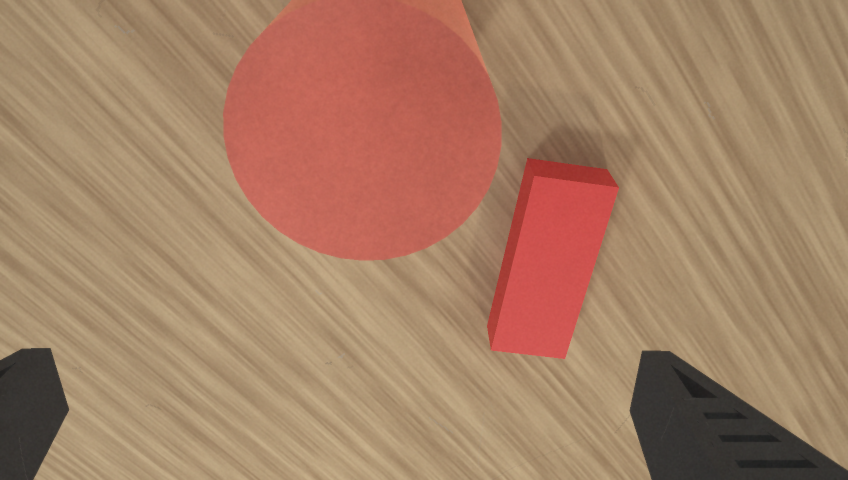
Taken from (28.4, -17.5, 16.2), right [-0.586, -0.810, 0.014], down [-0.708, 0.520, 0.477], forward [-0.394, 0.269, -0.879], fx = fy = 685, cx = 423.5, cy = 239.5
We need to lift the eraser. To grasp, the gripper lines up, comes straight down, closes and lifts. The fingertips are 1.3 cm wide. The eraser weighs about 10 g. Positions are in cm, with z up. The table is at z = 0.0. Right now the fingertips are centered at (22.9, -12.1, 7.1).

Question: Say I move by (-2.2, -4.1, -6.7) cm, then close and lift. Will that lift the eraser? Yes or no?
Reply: Yes

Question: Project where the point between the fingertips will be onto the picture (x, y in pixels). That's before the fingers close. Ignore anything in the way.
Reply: (554, 185)

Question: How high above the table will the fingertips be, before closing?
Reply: 0.4 cm

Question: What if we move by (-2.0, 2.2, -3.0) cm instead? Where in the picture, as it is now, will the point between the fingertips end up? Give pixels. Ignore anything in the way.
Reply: (339, 394)

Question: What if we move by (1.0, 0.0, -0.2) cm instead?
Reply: (314, 333)

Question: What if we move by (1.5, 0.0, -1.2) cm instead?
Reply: (305, 281)

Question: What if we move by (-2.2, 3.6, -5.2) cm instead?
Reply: (313, 365)
